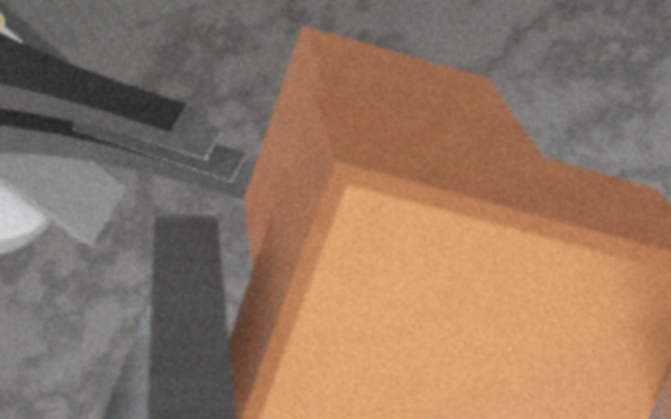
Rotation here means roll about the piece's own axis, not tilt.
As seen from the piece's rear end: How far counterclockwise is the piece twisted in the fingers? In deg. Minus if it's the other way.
-16
